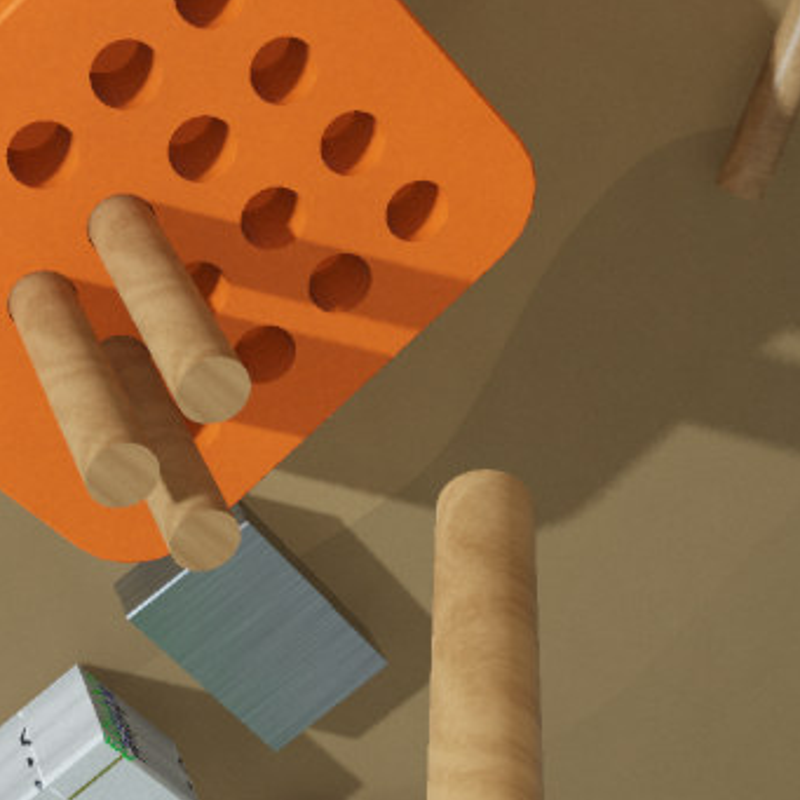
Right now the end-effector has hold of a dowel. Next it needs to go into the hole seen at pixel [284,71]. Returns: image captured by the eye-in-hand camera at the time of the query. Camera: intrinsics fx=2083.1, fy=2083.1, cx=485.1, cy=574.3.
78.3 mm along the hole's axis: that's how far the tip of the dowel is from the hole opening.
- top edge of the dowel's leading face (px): [485, 469]
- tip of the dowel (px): [485, 510]
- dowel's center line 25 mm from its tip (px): [485, 765]
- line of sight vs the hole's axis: 27.4°
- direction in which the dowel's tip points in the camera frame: [0.00, -0.61, 0.79]
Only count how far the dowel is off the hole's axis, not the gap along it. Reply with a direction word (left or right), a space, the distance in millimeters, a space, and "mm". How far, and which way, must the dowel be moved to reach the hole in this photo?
right 10.1 mm
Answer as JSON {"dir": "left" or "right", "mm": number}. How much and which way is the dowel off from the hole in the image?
{"dir": "left", "mm": 10.1}
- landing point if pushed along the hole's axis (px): [181, 74]
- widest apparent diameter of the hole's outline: 72 px
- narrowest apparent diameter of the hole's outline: 65 px
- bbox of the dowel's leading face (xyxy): [436, 469, 534, 549]
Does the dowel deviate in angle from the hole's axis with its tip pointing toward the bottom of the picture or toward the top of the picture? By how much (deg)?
up, 1.1°
